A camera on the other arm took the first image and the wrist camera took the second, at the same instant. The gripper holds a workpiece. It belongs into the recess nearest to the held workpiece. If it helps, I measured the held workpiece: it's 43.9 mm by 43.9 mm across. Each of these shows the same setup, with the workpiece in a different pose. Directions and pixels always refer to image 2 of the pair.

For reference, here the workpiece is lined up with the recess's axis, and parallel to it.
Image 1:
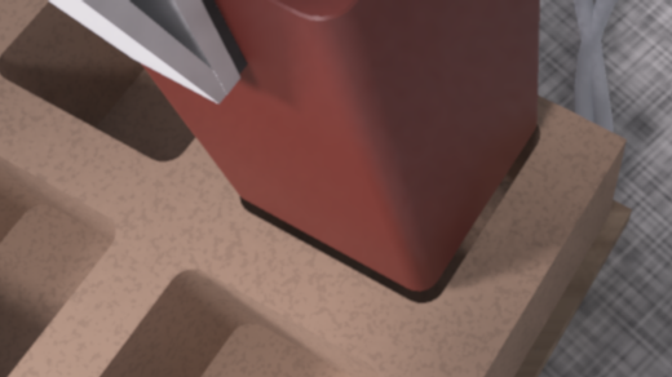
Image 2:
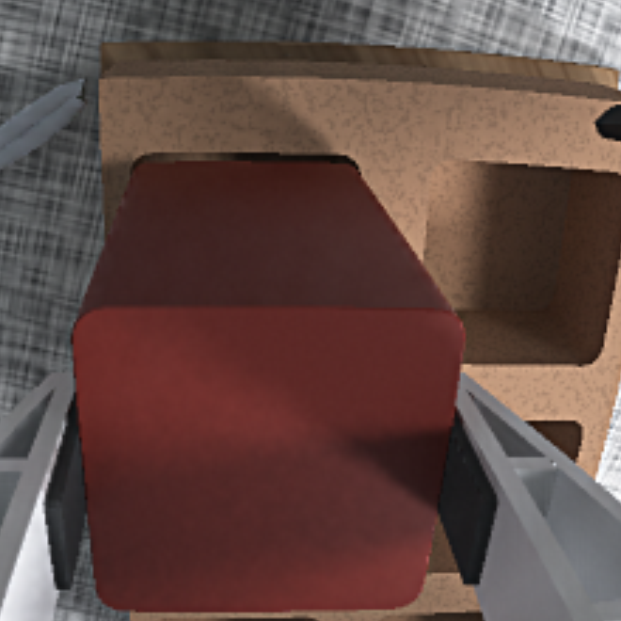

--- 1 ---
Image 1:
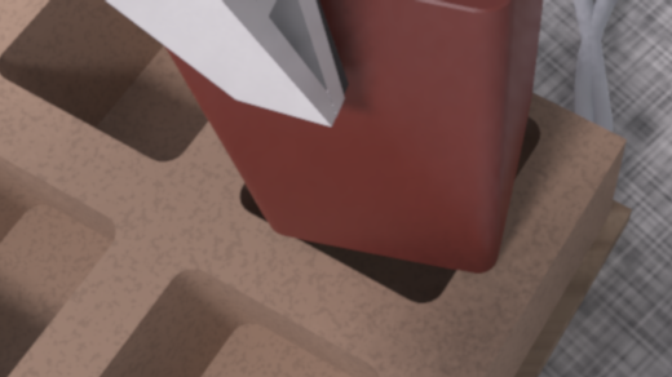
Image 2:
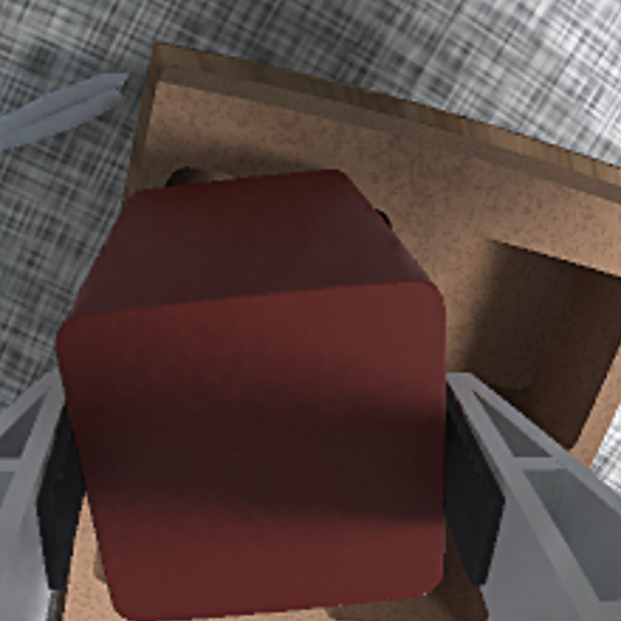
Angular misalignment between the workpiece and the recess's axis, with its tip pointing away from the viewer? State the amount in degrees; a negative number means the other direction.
3.5
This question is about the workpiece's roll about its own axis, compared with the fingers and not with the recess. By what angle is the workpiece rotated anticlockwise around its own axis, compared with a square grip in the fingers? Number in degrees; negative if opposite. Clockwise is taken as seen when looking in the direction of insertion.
6.9
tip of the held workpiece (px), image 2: [248, 286]
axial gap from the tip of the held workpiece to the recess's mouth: 1.5 mm
